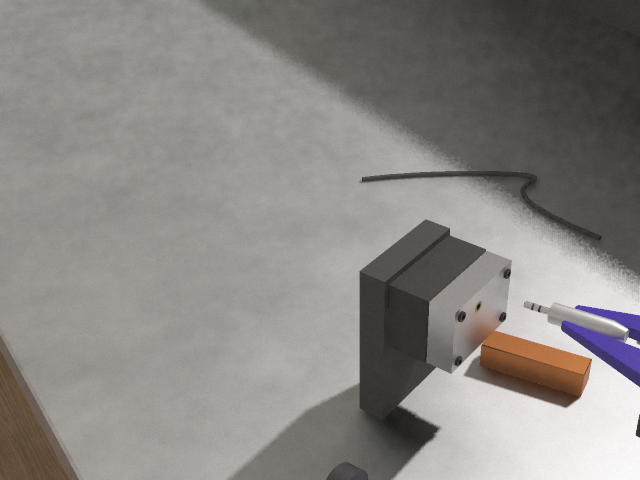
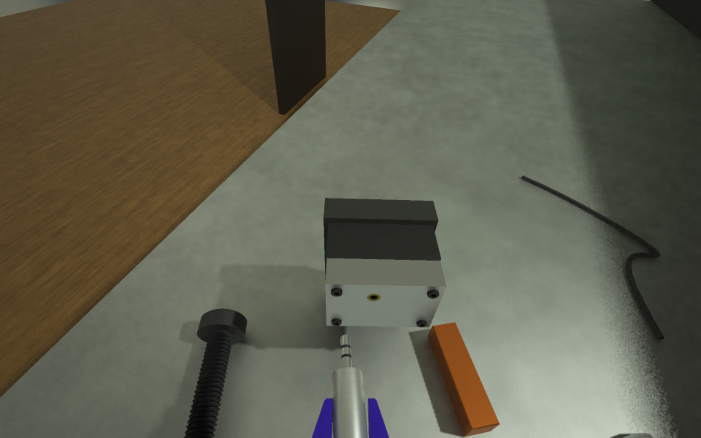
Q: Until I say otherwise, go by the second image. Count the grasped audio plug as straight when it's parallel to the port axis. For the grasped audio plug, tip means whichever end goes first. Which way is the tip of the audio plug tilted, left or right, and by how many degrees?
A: Left, 4 degrees
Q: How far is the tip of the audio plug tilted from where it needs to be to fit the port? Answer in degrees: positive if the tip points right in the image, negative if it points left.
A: -4°
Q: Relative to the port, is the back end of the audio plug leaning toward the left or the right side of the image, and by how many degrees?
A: Toward the right side, 4 degrees
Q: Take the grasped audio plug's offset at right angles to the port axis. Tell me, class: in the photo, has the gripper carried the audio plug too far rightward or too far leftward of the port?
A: It has carried it too far leftward.
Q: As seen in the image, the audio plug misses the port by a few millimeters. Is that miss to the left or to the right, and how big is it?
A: To the left, 12.6 mm
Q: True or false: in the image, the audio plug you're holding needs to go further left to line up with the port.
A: False
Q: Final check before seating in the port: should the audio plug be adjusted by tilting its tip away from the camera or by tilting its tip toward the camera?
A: It should be adjusted by tilting its tip 3° toward the camera.
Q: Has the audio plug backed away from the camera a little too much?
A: No
